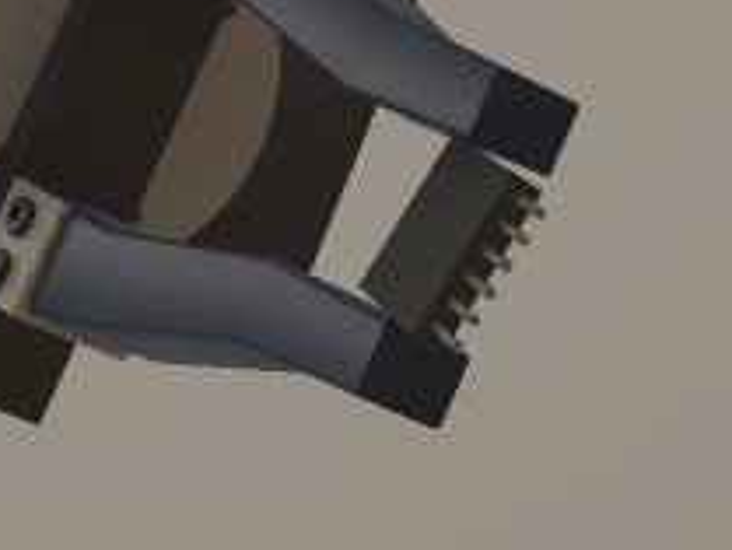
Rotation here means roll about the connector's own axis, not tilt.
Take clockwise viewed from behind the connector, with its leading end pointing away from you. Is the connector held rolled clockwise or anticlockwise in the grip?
Anticlockwise
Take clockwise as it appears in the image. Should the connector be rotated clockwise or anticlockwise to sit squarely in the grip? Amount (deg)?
7 degrees anticlockwise
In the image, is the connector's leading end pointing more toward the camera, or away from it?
Toward
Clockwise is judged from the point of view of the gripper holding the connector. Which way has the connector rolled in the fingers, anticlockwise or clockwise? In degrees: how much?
7 degrees anticlockwise
